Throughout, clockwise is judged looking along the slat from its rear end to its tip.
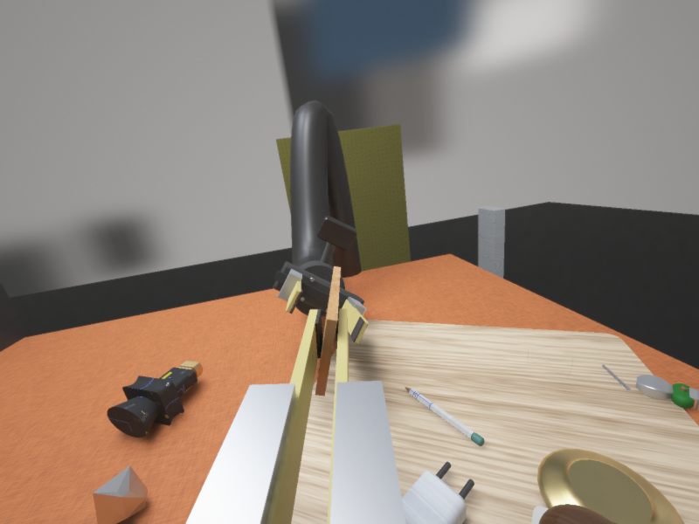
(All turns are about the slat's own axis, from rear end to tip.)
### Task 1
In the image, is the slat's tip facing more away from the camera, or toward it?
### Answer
Away
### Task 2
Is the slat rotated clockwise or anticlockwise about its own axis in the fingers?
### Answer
Clockwise
